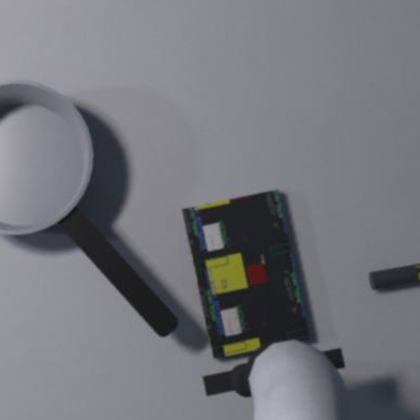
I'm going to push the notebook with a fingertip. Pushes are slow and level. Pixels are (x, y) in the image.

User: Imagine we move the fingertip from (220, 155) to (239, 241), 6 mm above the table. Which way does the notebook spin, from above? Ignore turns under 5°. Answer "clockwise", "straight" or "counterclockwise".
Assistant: straight
